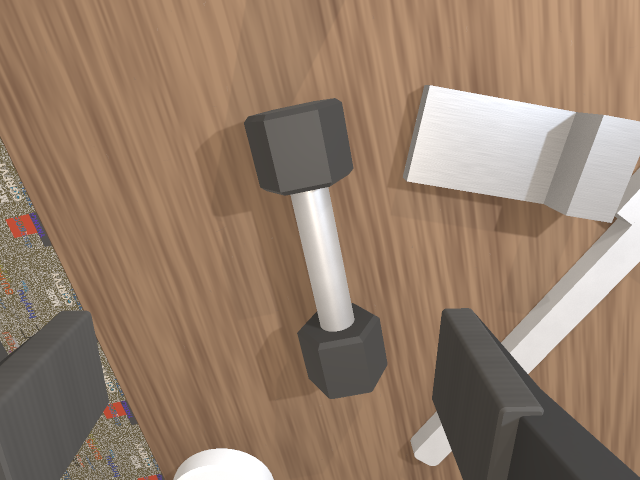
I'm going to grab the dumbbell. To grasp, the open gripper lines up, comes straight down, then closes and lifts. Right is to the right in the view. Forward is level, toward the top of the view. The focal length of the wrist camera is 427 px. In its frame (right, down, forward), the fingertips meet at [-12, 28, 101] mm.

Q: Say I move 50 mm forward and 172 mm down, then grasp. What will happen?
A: It slips out of the fingers as they lift.

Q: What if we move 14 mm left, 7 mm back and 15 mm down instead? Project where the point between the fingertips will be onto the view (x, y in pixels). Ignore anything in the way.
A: [223, 345]

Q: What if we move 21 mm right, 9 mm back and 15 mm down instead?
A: [350, 349]

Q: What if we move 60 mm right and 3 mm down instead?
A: [516, 347]

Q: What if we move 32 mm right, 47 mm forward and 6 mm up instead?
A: [430, 159]

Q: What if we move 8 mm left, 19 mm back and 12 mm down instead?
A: [246, 388]

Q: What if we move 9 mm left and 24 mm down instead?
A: [244, 308]

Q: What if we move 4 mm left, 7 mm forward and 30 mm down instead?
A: [266, 276]
